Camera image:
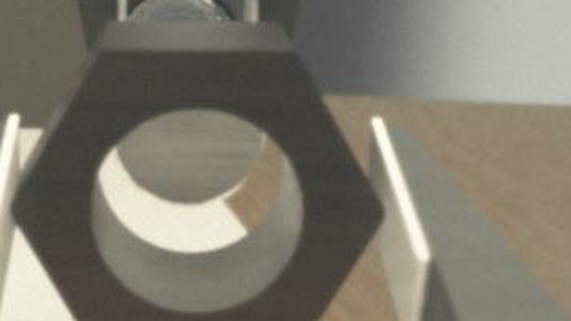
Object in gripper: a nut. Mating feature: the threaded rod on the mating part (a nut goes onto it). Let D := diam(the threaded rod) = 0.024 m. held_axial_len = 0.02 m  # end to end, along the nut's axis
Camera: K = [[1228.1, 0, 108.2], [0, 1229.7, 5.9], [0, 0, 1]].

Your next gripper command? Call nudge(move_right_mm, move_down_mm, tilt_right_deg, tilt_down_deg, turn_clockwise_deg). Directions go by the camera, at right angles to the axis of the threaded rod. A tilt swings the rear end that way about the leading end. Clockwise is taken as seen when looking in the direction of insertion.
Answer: nudge(0.0, 0.0, 0, 0, 0)
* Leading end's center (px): (191, 163)
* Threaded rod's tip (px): (187, 132)
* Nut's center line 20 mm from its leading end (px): (196, 211)
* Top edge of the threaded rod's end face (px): (188, 59)
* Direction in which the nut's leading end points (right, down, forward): [0.04, -0.15, 0.99]
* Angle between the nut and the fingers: 14°
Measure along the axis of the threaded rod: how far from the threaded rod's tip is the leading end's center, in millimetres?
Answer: Can't tell exactly when looking along the axis: probably 11 to 30 mm. A look from the side would help.
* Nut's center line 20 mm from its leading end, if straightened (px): (196, 211)
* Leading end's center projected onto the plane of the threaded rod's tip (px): (187, 132)
